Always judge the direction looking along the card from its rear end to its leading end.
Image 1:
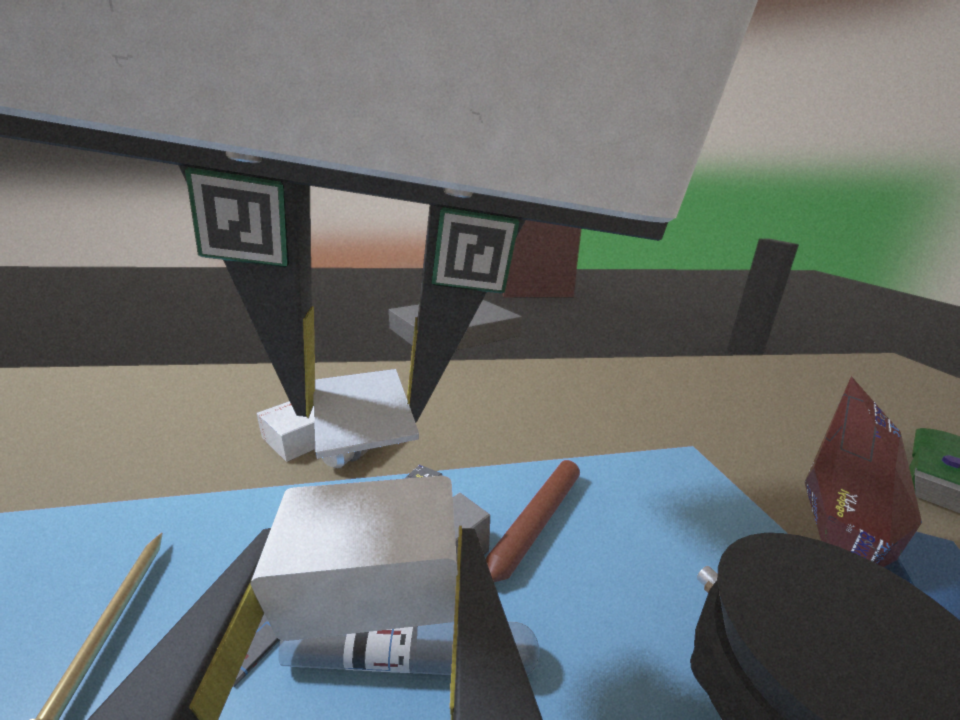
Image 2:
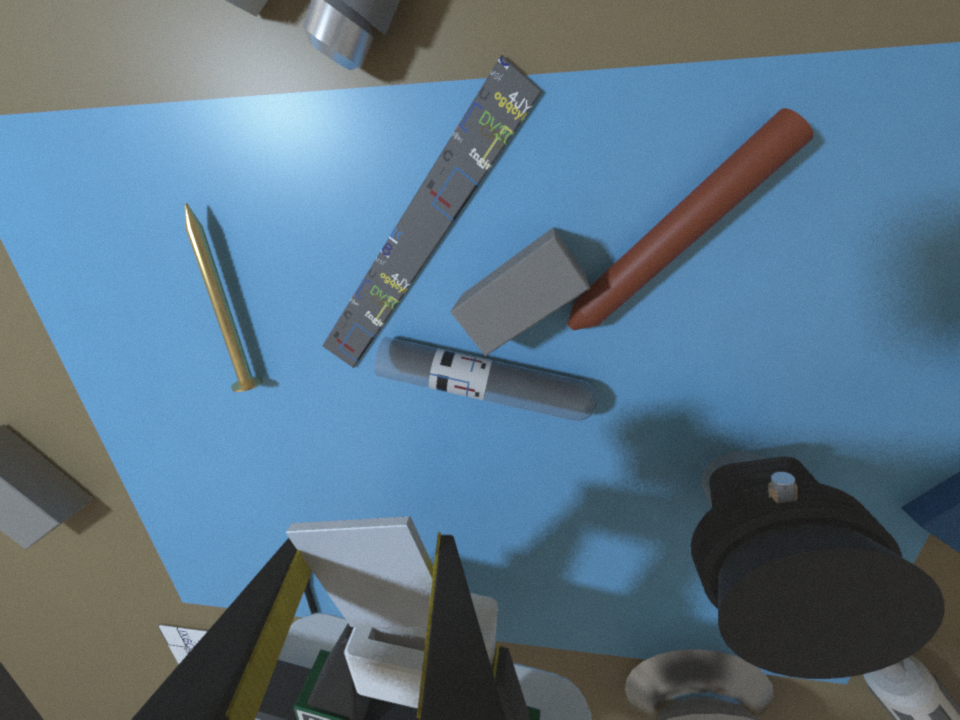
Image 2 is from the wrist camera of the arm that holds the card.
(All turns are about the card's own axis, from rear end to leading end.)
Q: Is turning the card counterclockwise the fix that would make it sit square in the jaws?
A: Yes

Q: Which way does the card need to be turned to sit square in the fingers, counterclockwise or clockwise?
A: Counterclockwise
